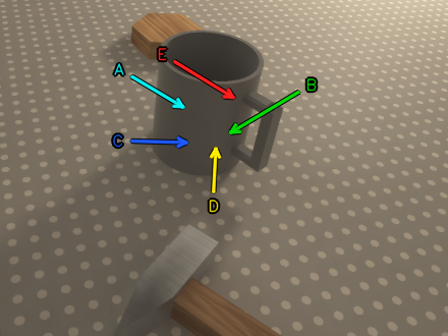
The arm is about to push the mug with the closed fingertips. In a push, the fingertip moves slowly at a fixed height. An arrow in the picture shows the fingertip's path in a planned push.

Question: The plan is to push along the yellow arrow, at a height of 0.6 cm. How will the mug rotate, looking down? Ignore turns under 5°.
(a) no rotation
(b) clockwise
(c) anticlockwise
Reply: c
